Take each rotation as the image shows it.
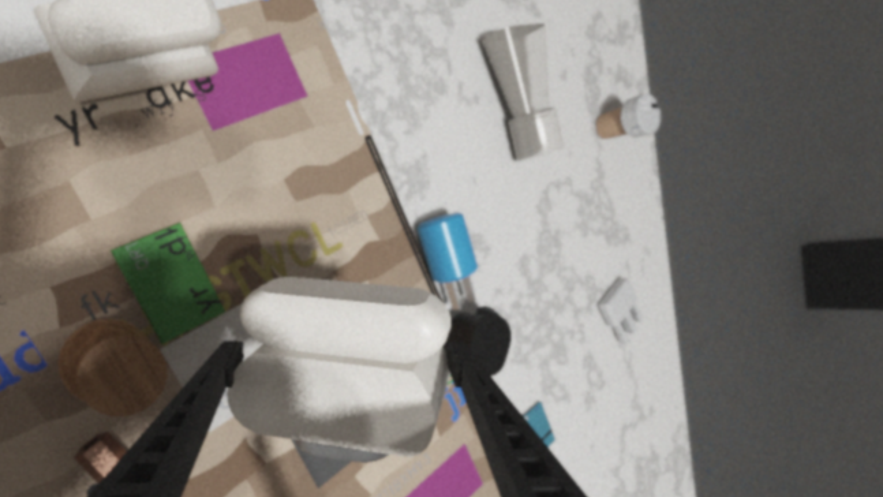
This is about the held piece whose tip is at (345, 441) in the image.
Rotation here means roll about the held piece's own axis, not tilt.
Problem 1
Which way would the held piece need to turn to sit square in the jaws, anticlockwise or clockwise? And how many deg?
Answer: 17.1° anticlockwise
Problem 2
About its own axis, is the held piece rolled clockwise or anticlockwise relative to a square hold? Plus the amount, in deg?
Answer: 17.1° clockwise
